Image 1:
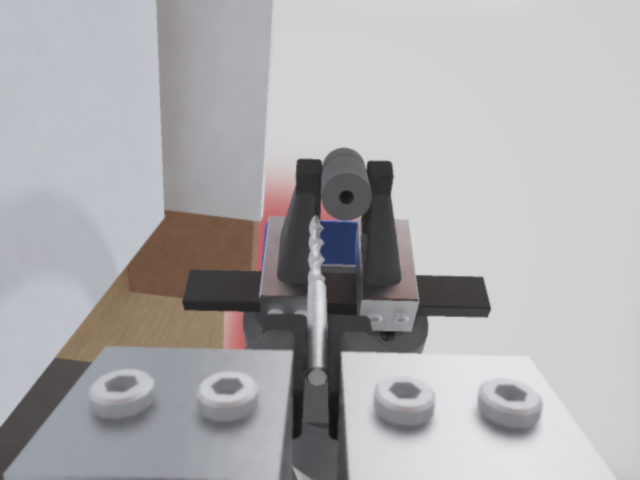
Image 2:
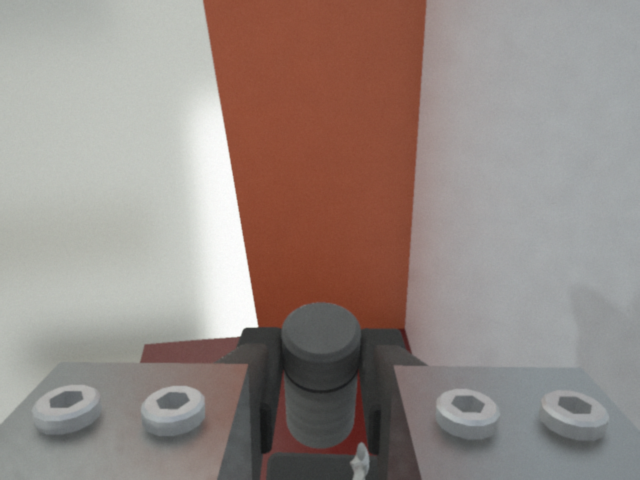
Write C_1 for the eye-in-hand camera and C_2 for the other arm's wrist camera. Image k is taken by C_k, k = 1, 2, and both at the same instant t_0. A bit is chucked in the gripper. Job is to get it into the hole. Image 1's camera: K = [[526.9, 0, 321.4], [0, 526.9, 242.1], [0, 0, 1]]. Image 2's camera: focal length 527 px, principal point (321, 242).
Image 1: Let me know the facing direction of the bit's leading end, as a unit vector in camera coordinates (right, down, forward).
[-0.01, -0.42, 0.91]
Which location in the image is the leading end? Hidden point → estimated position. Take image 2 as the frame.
(361, 451)
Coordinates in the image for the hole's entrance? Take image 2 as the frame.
(320, 417)
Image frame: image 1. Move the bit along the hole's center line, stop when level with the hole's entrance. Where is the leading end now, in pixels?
(316, 221)
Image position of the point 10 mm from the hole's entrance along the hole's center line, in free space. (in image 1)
(348, 212)
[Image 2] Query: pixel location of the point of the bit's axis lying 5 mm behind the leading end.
(359, 466)
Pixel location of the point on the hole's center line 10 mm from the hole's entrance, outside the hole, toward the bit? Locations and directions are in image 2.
(320, 446)
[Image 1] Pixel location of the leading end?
(316, 221)
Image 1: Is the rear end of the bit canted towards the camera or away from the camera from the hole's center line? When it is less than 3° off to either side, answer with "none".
none
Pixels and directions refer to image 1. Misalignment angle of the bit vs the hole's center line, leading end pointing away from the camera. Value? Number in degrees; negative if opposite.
0
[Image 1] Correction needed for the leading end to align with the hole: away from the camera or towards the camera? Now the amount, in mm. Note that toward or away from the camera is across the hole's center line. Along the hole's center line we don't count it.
6 mm towards
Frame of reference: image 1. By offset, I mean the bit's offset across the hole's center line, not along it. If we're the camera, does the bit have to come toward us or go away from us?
toward us
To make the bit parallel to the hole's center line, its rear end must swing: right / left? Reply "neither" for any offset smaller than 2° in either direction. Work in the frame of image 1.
neither
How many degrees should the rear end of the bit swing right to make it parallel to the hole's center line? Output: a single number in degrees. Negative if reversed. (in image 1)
-1
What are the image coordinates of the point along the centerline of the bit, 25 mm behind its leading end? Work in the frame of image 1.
(316, 268)
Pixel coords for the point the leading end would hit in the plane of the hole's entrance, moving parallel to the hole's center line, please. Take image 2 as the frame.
(361, 451)
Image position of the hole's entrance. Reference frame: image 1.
(346, 197)
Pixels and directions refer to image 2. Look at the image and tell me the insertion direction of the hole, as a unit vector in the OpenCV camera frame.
[0.01, -0.78, -0.63]
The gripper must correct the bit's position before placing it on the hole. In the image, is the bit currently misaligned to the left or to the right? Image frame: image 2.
To the right
